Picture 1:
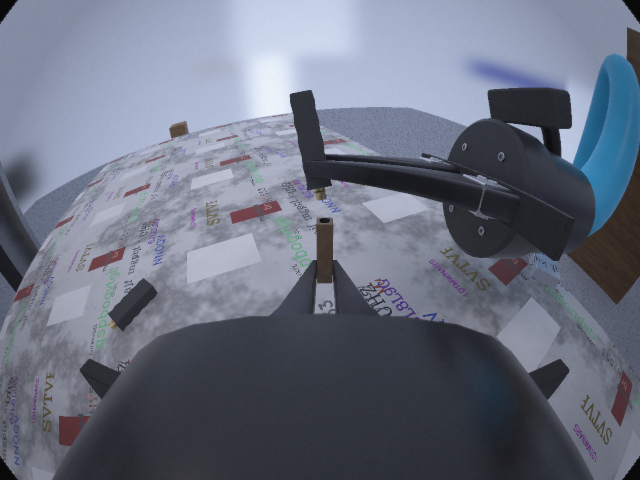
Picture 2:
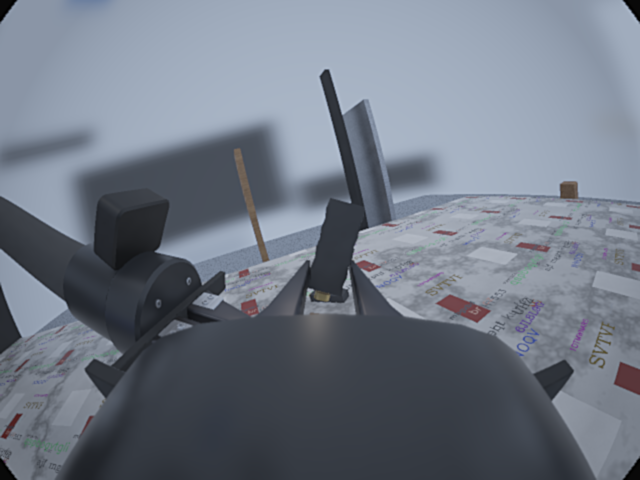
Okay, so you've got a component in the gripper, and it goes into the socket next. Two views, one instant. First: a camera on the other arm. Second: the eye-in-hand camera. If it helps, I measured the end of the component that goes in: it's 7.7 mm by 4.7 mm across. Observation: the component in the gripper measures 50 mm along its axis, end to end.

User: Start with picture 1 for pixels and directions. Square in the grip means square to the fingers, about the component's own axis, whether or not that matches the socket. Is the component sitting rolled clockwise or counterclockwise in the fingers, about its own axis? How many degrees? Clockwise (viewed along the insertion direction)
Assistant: counterclockwise, 2.0°
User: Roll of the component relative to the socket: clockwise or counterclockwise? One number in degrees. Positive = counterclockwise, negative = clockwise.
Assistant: 2.7
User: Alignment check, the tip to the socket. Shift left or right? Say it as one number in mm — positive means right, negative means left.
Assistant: 1.3
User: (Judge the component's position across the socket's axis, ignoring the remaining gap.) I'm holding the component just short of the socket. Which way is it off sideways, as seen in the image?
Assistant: Left.
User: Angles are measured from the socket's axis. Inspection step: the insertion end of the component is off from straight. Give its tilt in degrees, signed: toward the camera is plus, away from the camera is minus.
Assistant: 10.0°
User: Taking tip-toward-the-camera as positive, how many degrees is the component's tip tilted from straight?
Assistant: 10.0 degrees
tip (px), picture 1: (321, 199)
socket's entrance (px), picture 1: (324, 220)
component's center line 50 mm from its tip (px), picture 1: (301, 98)
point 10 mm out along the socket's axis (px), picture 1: (324, 200)
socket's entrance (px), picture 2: (319, 316)
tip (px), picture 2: (321, 299)
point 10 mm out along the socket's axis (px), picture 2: (320, 300)
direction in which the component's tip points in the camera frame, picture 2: [-0.25, 0.97, 0.08]
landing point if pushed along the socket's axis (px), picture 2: (319, 315)
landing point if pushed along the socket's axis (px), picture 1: (321, 220)
